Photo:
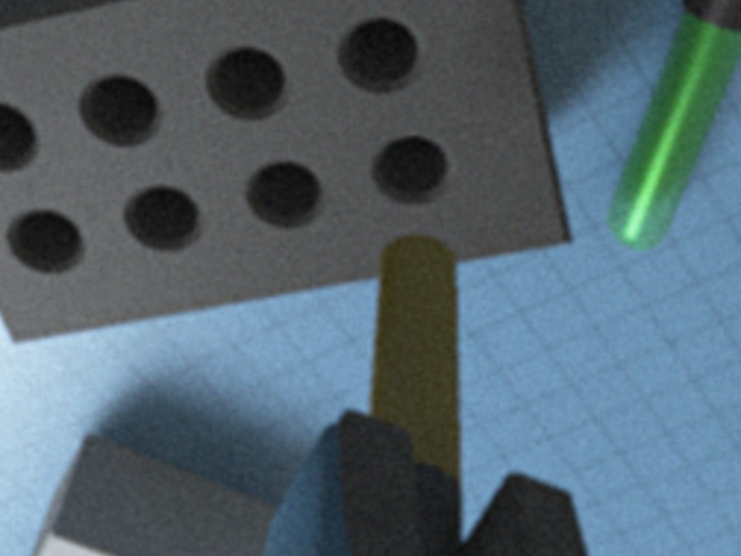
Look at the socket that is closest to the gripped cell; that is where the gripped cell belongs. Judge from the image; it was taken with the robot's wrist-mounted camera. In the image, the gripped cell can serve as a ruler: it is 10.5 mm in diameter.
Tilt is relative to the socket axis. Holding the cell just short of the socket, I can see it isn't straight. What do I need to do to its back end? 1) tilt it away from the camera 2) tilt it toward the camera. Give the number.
2

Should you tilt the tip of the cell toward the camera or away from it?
away

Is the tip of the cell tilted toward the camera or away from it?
toward

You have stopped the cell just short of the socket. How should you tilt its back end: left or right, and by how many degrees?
Right, 3°

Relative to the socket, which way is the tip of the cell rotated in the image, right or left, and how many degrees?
Right, 3 degrees

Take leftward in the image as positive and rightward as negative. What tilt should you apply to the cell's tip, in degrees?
3°
